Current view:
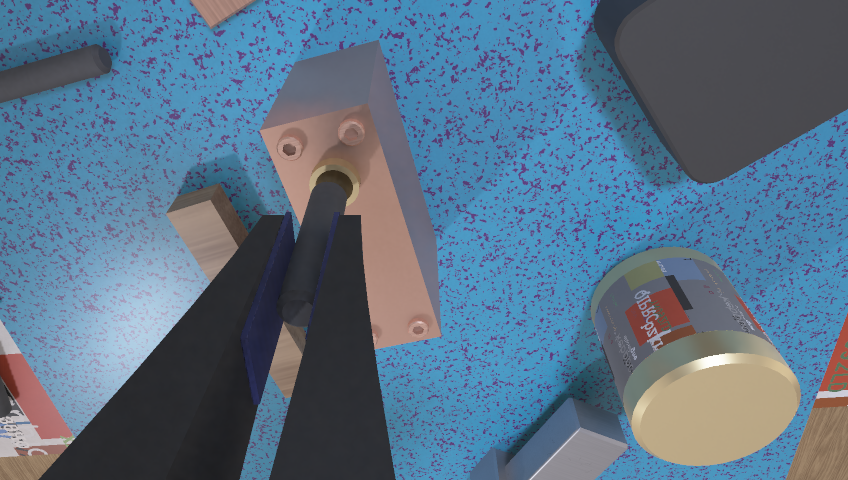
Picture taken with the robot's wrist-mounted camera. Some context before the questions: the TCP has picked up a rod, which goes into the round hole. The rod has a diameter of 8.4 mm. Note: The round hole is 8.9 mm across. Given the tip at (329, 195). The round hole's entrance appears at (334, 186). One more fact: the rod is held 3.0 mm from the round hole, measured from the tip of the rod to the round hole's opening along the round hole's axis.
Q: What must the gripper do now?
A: Move the rod 0.6 mm right and 0.8 mm closer to the camera. Then push it straight in.
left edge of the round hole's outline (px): (315, 182)
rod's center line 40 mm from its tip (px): (302, 299)
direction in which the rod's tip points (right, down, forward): [0.00, -0.54, 0.84]
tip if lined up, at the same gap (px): (332, 193)
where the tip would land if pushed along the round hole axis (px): (330, 189)
